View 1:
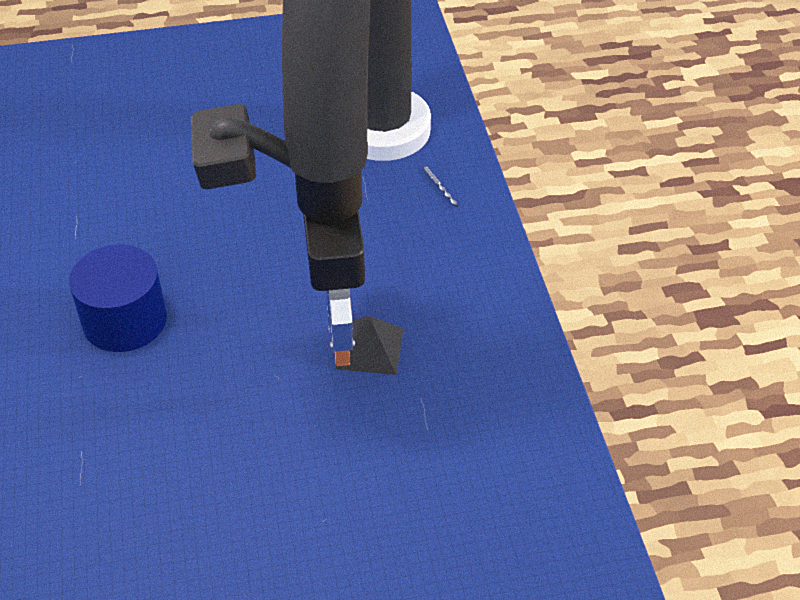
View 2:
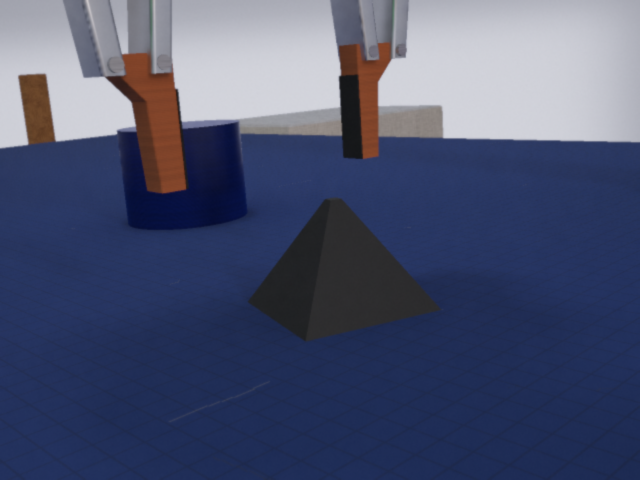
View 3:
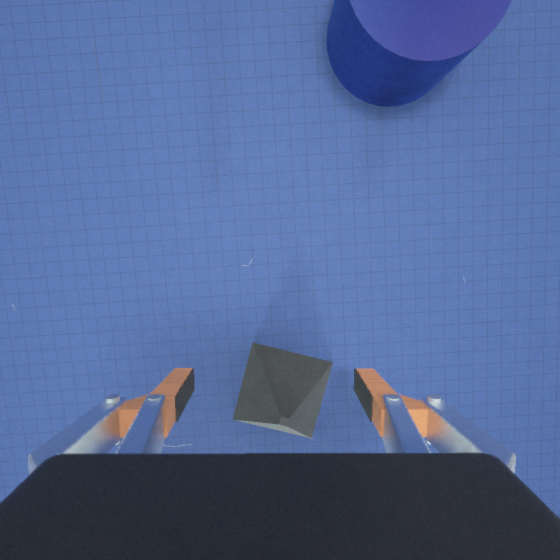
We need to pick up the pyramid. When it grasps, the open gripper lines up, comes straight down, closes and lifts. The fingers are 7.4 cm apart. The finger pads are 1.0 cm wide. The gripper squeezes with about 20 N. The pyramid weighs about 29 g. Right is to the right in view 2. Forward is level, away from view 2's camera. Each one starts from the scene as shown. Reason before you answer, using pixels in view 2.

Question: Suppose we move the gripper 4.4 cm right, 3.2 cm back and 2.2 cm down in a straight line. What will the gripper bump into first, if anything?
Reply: Path of the gripper's tip: [274, 171] to [413, 245]
Height above the table: 4.5 cm to 2.3 cm
Nothing is in the way.
Answer: Nothing

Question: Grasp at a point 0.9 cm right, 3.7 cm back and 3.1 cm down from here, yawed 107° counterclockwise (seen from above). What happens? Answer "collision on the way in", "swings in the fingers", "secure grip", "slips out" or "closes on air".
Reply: Open fingertips: [213, 274] and [413, 298]
Their height above the table: 1.4 cm
Way in: clear.
The fingers overlap it by 0.3 cm from their tips.
They meet a corner or a slope.
That's too steep for friction to hold.
Answer: slips out

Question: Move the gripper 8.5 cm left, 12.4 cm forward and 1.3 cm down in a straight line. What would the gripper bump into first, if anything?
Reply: Path of the gripper's tip: [274, 171] to [124, 176]
Height above the table: 4.5 cm to 3.2 cm
After 13.3 cm, a finger hits the plastic cylinder at [211, 131].
Answer: The plastic cylinder
